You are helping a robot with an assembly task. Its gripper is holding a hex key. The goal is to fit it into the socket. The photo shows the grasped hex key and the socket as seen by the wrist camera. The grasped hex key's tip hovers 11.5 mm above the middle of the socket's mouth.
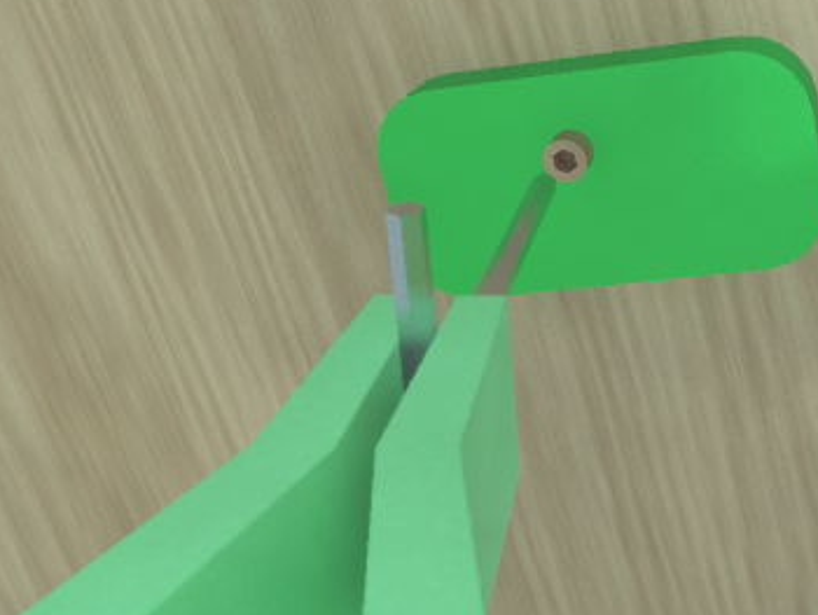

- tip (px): (545, 183)
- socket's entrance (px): (564, 161)
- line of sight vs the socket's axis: 26°
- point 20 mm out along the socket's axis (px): (530, 208)
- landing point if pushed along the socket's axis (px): (564, 157)
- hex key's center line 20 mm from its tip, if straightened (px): (506, 235)
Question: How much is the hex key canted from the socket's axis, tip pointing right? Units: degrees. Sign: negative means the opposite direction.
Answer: -5
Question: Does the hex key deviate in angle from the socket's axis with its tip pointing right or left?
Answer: left
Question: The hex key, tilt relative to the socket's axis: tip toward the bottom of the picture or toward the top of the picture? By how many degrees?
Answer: 0°
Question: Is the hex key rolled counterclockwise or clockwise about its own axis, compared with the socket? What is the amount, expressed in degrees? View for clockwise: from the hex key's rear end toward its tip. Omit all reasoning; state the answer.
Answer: 9° clockwise
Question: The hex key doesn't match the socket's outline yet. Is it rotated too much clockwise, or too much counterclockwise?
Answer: It's rotated too much clockwise.
